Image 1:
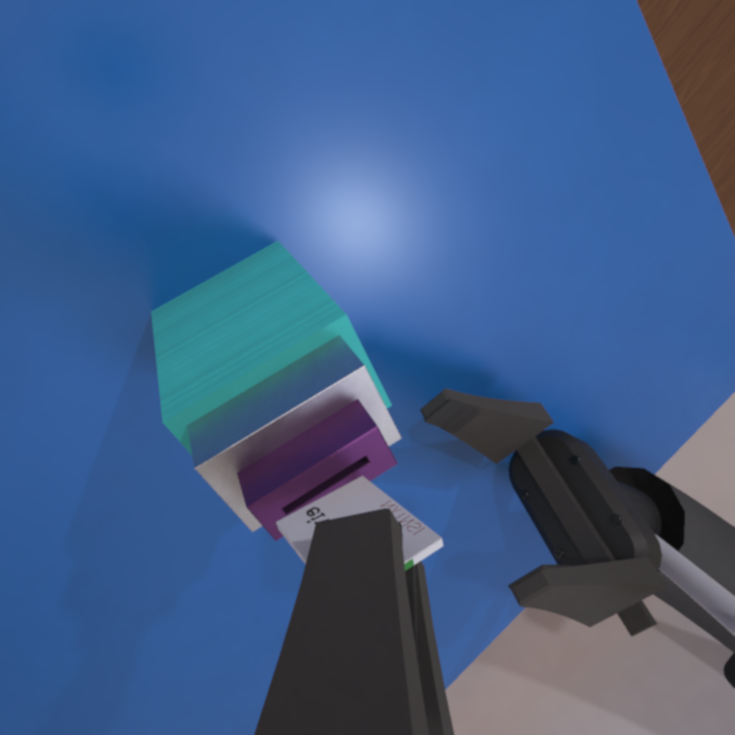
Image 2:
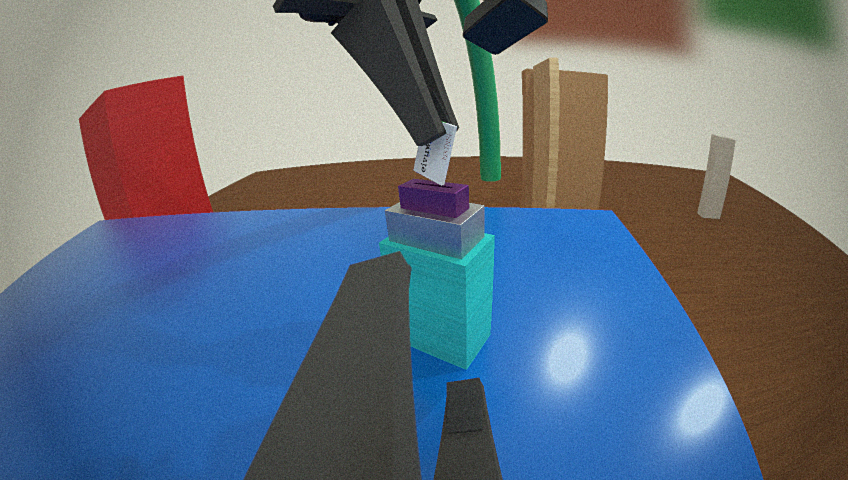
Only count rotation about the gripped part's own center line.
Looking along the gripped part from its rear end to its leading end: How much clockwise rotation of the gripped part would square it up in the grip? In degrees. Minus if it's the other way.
-16.8
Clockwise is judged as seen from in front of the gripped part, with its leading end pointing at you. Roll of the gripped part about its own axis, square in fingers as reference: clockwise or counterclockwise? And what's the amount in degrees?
16.8 deg counterclockwise
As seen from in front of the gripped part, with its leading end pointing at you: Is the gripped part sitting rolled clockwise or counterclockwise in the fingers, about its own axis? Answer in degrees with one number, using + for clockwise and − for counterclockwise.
-16.8
